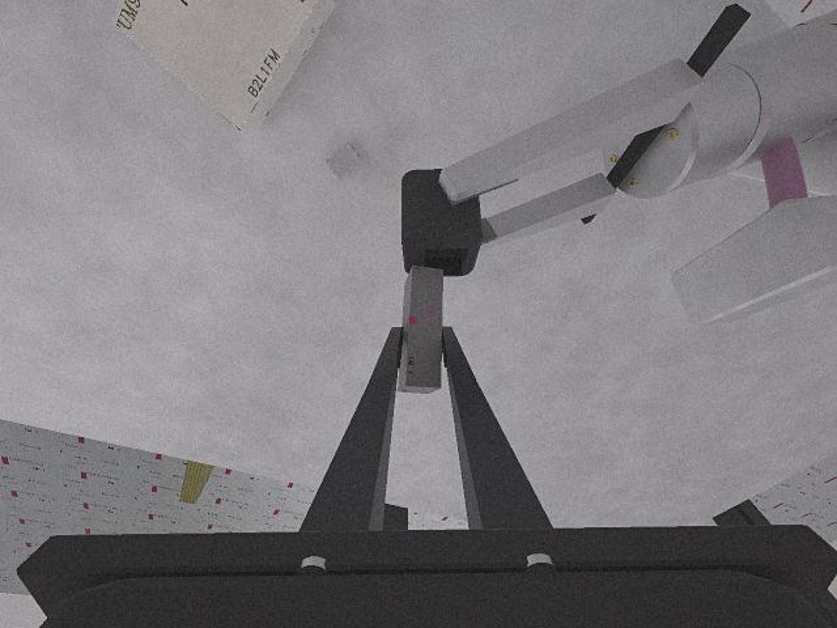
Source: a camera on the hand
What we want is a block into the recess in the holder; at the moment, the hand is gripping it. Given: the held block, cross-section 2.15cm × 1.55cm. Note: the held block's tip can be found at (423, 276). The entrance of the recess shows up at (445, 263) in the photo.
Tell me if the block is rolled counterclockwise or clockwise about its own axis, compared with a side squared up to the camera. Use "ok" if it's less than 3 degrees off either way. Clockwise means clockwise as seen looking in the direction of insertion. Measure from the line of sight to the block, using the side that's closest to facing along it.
Clockwise

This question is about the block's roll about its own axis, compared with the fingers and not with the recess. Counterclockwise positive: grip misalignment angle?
-13°

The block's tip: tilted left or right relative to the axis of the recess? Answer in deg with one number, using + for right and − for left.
3

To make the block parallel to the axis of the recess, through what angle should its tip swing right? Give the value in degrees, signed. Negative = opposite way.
-3

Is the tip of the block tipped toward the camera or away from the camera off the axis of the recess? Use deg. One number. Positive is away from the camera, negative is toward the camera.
0

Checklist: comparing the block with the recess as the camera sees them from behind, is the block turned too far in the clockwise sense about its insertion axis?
Yes

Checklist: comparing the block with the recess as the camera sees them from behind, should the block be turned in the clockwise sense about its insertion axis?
No
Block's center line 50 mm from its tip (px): (418, 373)
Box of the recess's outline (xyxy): [424, 248, 468, 275]
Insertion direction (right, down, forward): [-0.02, -0.93, 0.36]
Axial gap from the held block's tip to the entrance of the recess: 7 mm
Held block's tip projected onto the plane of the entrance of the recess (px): (422, 265)
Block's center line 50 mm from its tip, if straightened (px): (425, 373)
